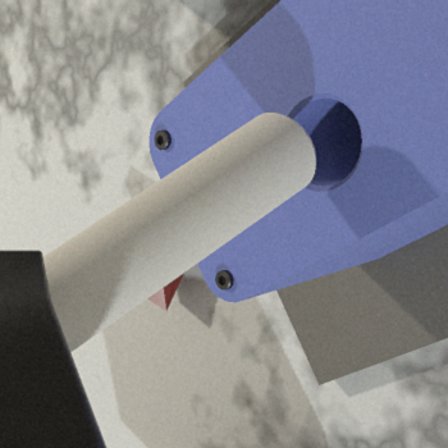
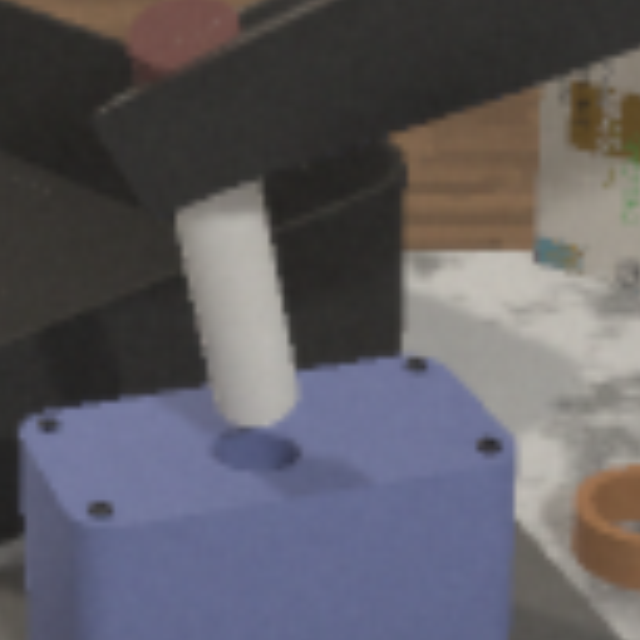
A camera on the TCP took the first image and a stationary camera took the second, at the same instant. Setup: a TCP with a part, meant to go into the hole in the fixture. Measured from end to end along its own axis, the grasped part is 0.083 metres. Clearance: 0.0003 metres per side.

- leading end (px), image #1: (284, 149)
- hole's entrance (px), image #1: (320, 143)
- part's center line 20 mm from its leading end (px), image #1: (199, 207)
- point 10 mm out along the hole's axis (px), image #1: (282, 150)
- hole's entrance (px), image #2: (257, 449)
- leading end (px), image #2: (257, 400)
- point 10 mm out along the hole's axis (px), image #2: (257, 397)
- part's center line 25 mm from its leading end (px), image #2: (236, 297)
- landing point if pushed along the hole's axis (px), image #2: (257, 448)
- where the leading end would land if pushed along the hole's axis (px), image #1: (320, 142)
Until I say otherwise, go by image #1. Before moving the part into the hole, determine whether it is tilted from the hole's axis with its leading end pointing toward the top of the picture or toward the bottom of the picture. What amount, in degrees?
19° up
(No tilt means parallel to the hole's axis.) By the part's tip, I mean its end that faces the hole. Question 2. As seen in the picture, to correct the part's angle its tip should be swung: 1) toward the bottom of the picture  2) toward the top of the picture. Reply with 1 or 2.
1
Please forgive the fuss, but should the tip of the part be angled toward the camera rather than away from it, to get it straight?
No
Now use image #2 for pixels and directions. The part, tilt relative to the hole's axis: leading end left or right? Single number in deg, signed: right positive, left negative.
+8
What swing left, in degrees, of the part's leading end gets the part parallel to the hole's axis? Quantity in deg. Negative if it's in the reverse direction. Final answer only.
+8
